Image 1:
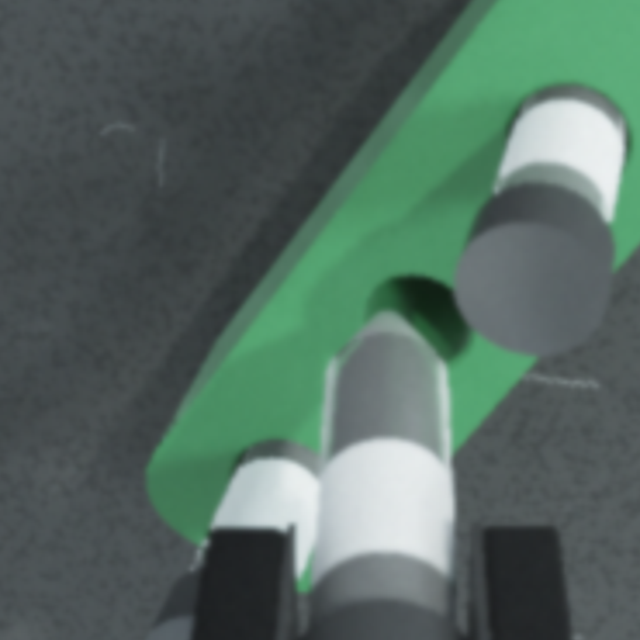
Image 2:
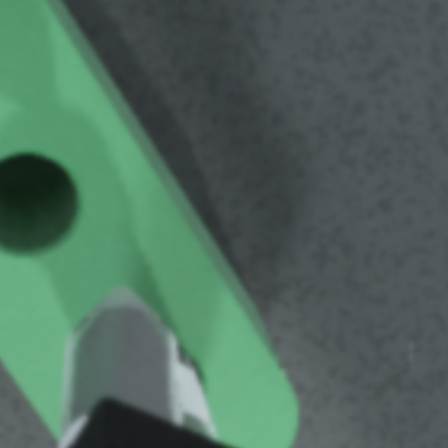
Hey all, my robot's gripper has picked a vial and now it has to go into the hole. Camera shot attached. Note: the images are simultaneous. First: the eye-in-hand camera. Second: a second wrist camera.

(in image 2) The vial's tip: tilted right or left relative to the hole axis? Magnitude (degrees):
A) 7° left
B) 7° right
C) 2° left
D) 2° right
B
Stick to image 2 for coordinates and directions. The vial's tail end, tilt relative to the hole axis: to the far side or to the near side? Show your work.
Tip at (121, 296)
20 mm back along its center line: (121, 393)
If it were straight, that would be at (137, 365)
The difference has a component of 25.7 px to the far side
At about 7.76 px/mm, that's 25.7 / 7.76 = 3.3 mm
Its tail end leans asin(3.3 / 20) = 9° that way, so its tip points to the near side
Answer: far side
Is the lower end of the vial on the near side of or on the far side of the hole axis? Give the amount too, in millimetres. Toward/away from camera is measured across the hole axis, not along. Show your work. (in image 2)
Image 2: tip at (121, 296), hole at (26, 203)
Image 1: tip at (387, 322), hole at (416, 324)
Let g be the gap along the axis, d the offset away from image 2's camera, and s the offset to the right in image 2
s ≈ 10.5 mm
In image 2 it looks 13.2 mm out along the axis: 0.34 g + 0.94 d - 0.07 s = 13.2
In image 1 it looks 0.9 mm out along the axis: 0.57 g - 0.64 d - 0.52 s = 0.9
Solving: g = 19.8 mm, d = 7.7 mm
Answer: far side, 7.7 mm
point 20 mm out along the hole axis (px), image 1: (384, 413)
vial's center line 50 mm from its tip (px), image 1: (382, 631)
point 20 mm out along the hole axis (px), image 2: (31, 257)
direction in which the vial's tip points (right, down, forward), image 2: [-0.05, -0.43, 0.90]
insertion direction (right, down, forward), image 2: [-0.15, -0.26, 0.95]
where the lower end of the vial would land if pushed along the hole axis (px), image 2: (108, 241)
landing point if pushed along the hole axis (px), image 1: (419, 239)
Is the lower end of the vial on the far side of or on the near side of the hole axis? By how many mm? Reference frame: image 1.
near side, 12.5 mm
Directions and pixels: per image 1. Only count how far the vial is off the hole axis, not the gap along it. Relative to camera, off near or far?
Near
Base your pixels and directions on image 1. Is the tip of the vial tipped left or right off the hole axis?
left
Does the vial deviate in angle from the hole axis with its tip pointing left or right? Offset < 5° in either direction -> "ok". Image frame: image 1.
left
